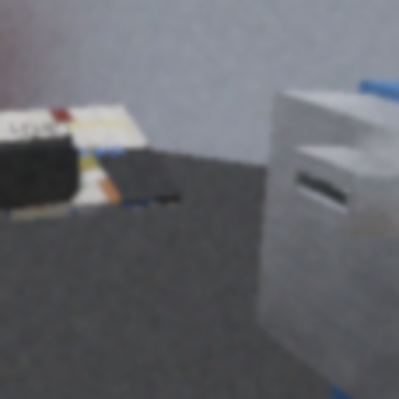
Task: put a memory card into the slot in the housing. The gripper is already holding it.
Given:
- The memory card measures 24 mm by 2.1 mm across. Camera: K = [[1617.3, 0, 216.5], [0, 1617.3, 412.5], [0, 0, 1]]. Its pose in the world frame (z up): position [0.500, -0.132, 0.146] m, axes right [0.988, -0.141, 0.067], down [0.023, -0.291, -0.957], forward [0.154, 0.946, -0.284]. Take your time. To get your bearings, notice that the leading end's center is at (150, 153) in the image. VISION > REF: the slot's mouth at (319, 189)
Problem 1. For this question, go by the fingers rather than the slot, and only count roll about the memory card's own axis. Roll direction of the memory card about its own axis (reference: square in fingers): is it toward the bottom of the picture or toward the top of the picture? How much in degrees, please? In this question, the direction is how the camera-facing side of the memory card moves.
down, 32 degrees

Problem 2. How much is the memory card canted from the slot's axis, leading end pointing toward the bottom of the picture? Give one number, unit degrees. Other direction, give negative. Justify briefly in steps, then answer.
Leading end at (150, 153)
10 mm back along its center line: (100, 157)
If it were straight, that would be at (94, 152)
The difference has a component of 5.4 px toward the bottom of the picture
At about 5.92 px/mm, that's 5.4 / 5.92 = 0.9 mm
Its rear end leans asin(0.9 / 10) = 5° that way, so its leading end points toward the top of the picture
Answer: -5

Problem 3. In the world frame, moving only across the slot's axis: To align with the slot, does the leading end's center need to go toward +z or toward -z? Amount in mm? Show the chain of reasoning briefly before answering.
Move toward the bottom of the picture ≈ 5.5 mm, along [0.02, -0.14, -0.99]
Move away from the viewer ≈ -4.5 mm, along [-0.16, 0.98, -0.15]
z: 5.5 × -0.99 + -4.5 × -0.15 = -4.8 mm
Answer: -z, 4.8 mm

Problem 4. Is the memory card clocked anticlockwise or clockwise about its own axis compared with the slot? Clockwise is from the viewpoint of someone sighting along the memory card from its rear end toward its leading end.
clockwise

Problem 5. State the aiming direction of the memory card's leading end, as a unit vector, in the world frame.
[0.90, 0.43, 0.05]

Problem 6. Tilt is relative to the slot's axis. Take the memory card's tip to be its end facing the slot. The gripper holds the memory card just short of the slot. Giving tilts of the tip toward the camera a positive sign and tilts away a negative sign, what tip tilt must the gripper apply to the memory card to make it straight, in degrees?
+16°

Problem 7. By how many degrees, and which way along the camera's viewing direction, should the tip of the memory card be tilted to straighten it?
16° toward the camera

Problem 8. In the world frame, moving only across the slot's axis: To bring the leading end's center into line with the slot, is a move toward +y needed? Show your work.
Move toward the bottom of the picture ≈ 5.5 mm, along [0.02, -0.14, -0.99]
Move away from the viewer ≈ -4.5 mm, along [-0.16, 0.98, -0.15]
y: 5.5 × -0.14 + -4.5 × 0.98 = -5.2 mm
Answer: no

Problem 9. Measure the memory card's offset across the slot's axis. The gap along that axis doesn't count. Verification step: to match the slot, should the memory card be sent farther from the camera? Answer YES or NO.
NO

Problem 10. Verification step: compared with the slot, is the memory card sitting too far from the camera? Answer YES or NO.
YES

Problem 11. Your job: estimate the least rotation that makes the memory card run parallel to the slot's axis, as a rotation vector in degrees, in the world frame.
[0, 3, -16]

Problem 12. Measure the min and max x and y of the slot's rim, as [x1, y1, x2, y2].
[295, 171, 346, 208]

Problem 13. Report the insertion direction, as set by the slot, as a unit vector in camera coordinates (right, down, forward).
[0.95, -0.02, 0.30]

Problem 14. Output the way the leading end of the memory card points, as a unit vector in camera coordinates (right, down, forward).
[0.83, -0.15, 0.53]

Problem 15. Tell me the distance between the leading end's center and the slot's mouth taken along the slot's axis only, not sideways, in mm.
29.9 mm

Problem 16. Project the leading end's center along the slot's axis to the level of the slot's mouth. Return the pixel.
(311, 157)

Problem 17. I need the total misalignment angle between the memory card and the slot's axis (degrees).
16 degrees
